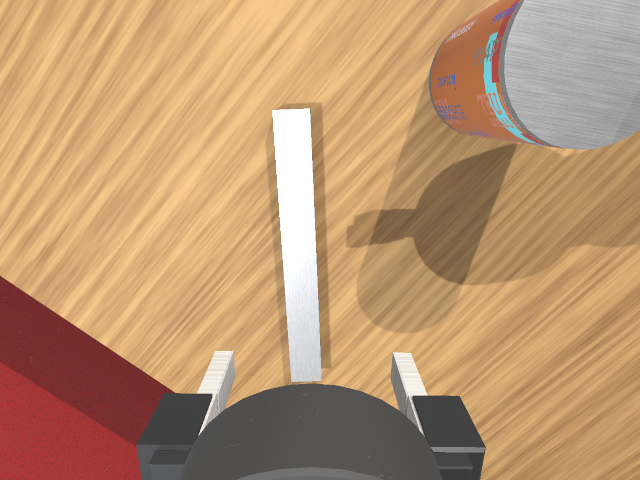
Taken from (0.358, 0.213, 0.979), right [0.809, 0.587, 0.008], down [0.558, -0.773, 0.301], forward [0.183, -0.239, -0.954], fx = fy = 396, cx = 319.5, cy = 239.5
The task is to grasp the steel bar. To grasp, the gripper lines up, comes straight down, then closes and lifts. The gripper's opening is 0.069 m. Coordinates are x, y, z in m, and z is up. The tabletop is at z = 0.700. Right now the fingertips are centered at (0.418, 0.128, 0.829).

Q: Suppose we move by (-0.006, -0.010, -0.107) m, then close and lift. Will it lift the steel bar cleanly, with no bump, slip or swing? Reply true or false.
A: false

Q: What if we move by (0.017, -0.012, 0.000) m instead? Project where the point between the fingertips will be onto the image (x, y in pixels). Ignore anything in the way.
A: (328, 401)

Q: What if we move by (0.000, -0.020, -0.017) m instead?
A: (289, 372)
